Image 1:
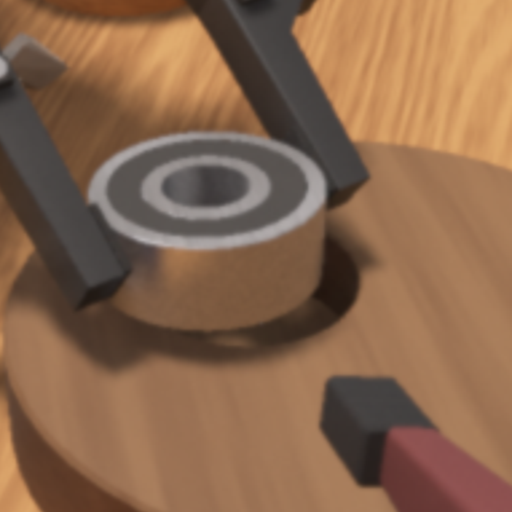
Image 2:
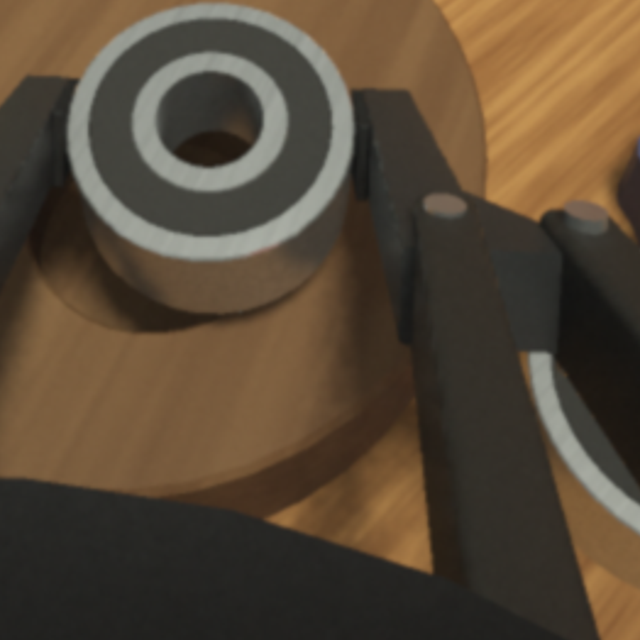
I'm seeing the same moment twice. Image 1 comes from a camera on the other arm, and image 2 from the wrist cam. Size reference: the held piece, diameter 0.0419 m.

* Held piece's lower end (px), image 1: (205, 265)
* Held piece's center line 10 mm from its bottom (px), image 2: (211, 142)
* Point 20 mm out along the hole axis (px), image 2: (149, 125)

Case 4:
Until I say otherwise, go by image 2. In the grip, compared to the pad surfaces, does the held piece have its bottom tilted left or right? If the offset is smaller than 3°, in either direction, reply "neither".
neither

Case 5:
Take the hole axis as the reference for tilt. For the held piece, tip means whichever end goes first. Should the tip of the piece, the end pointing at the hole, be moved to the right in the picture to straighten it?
No
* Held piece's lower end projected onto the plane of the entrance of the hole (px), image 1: (205, 292)
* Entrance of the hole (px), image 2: (156, 196)
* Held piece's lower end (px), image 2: (214, 175)
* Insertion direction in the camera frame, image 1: [0.11, 0.78, 0.62]

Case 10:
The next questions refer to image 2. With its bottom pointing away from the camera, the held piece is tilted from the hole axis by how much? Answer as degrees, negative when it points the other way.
+3

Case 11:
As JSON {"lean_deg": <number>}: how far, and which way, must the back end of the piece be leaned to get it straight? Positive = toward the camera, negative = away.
{"lean_deg": -3}

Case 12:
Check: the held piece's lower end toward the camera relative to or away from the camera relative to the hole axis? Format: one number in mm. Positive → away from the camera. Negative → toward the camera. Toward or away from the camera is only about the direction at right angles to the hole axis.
-1
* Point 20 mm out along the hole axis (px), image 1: (248, 186)
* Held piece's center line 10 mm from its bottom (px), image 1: (205, 219)
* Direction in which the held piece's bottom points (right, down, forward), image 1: [0.12, 0.81, 0.57]
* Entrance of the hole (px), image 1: (245, 275)
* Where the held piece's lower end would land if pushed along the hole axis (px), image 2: (215, 197)

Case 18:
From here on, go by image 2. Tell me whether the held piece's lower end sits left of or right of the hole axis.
Right

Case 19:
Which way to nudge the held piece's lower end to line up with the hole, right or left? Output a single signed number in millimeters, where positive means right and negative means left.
-9

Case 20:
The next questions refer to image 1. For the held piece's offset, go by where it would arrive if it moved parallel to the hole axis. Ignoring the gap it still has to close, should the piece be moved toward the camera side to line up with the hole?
No

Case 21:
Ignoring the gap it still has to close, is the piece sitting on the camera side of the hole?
Yes
